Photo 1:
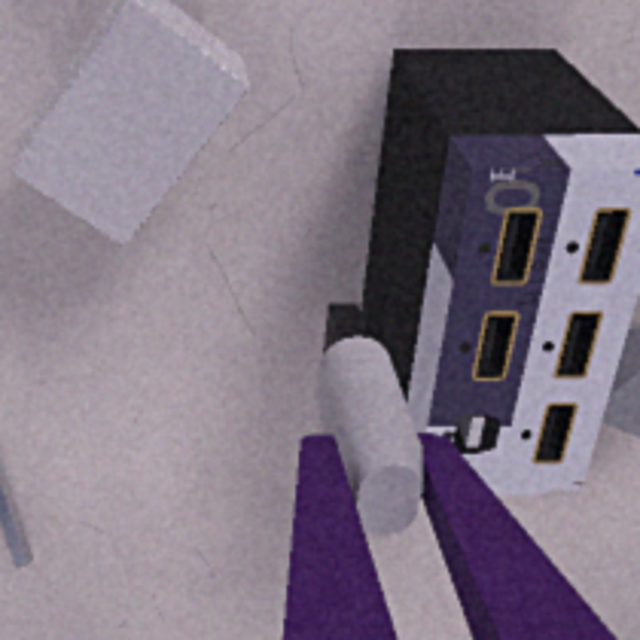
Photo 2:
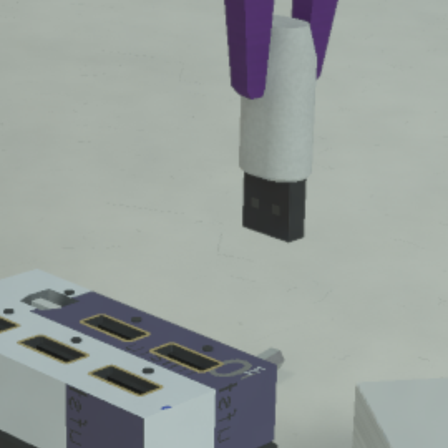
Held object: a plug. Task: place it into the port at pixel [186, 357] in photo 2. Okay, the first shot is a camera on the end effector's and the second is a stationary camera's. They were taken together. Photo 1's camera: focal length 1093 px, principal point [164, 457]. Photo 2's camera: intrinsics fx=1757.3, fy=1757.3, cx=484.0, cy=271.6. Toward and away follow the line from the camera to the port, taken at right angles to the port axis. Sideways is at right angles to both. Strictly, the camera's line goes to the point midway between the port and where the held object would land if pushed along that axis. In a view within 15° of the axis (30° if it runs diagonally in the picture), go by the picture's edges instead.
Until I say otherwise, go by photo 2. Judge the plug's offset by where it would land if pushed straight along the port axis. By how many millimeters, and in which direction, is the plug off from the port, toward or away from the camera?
26.9 mm away from the camera
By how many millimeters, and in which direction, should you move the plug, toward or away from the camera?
26.9 mm toward the camera
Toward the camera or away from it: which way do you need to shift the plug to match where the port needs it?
Toward
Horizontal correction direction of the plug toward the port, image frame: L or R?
L
